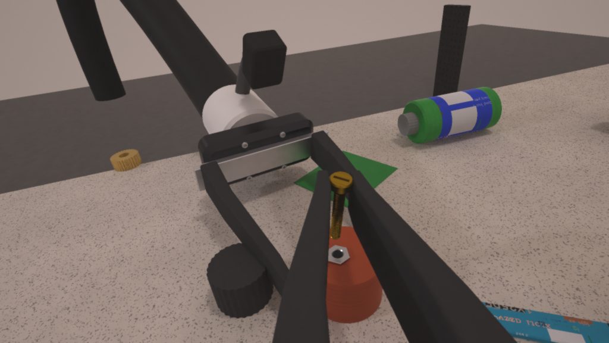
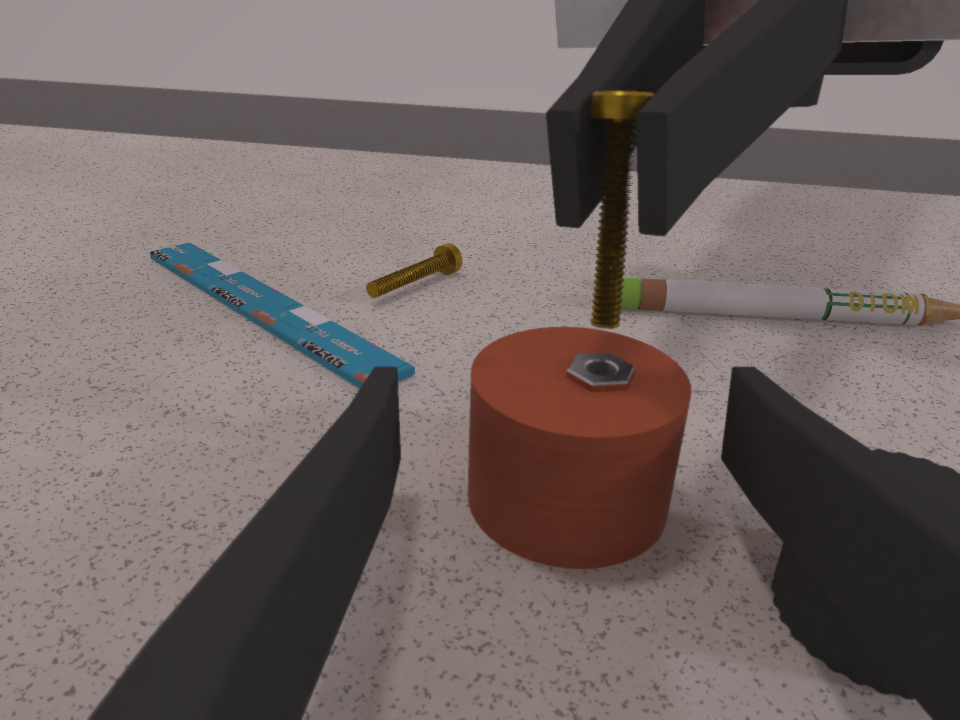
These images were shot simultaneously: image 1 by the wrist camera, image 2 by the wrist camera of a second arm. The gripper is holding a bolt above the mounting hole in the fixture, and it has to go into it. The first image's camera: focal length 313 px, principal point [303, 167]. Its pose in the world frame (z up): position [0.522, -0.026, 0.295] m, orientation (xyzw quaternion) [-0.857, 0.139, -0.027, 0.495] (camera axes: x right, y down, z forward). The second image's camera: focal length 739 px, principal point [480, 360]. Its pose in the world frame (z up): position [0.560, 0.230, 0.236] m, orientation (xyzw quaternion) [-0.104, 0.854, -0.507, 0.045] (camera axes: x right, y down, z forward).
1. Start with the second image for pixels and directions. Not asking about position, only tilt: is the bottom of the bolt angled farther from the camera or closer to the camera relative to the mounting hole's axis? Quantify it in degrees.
11° closer
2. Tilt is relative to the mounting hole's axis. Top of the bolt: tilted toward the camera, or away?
Away
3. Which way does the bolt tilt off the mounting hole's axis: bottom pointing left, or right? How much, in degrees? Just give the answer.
2° right
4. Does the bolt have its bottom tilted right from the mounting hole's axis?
yes
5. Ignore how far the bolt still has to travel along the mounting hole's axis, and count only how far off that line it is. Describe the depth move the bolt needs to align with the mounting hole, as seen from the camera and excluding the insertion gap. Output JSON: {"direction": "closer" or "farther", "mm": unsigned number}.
{"direction": "farther", "mm": 3.0}
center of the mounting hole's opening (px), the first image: [337, 253]
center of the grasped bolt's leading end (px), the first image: [335, 235]
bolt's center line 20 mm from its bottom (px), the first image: [337, 211]
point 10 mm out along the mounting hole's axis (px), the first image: [336, 240]
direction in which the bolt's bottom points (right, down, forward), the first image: [0.00, 0.76, 0.65]
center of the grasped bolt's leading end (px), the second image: [605, 325]
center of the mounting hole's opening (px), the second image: [601, 367]
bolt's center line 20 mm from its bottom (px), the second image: [613, 221]
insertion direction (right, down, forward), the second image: [-0.03, 0.88, 0.48]
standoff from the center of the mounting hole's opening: 0.0110 m
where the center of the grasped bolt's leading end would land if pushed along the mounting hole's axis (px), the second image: [599, 374]
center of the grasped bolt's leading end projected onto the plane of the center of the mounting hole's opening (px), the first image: [336, 249]
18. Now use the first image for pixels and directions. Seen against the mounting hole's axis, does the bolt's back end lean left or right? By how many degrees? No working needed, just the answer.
6° right
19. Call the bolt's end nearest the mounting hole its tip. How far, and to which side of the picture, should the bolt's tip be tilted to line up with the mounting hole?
6° to the right
